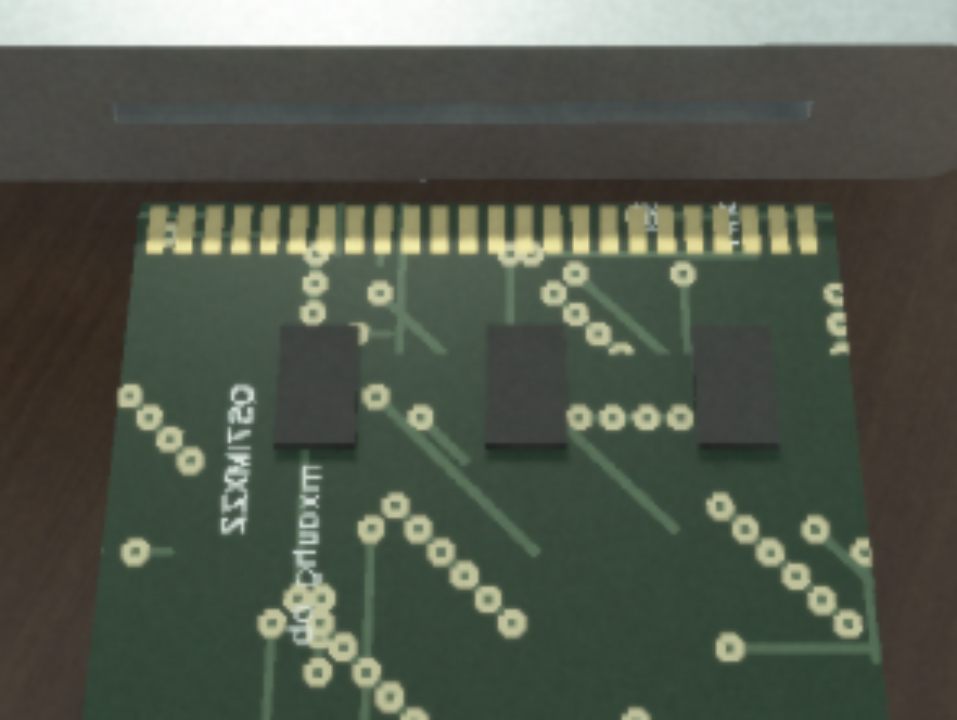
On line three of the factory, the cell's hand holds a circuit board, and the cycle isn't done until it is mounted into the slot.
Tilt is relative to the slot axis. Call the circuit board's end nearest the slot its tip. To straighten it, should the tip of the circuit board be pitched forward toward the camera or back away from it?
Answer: The tip should be pitched forward toward the camera.
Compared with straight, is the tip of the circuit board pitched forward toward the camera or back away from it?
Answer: The tip is pitched back away from the camera.
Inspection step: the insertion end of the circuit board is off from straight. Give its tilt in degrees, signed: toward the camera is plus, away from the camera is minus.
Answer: -2.4°
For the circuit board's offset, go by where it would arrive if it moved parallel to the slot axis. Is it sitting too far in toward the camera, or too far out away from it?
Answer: Too far out away from it
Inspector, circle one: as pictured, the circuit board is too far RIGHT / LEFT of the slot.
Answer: Right
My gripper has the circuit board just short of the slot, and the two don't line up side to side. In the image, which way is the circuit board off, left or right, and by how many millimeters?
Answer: Right, 1.7 mm
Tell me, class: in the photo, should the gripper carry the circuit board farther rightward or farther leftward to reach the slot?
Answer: It should carry it farther leftward.
